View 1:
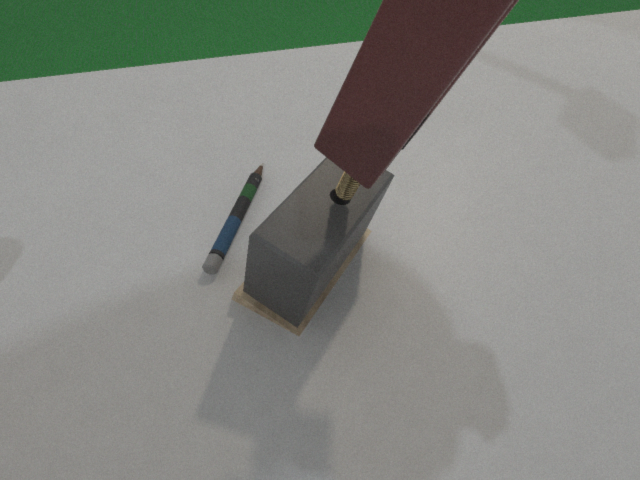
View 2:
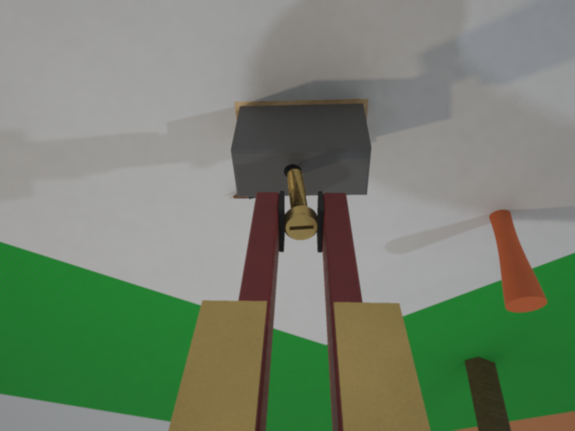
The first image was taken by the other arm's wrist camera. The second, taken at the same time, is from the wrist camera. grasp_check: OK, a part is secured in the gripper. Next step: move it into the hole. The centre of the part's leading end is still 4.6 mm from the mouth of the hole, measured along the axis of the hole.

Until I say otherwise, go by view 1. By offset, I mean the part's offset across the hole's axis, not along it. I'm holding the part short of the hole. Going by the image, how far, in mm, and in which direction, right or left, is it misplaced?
0.9 mm, right
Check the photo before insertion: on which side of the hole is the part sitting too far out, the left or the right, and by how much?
The right, 0.9 mm
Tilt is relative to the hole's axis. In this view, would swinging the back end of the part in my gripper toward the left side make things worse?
No
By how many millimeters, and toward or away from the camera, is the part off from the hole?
1.5 mm toward the camera.
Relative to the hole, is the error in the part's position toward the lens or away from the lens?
Toward the lens
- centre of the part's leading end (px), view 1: (344, 192)
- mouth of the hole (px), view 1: (340, 196)
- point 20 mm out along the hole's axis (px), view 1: (353, 162)
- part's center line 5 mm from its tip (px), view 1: (348, 185)
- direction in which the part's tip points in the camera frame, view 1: [-0.25, 0.46, 0.85]
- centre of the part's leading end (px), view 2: (294, 174)
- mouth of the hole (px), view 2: (292, 171)
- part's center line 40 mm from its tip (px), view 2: (300, 221)
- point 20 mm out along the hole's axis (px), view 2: (291, 196)
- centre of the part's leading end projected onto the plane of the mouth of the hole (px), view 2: (295, 169)
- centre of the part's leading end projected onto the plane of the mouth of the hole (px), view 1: (341, 199)
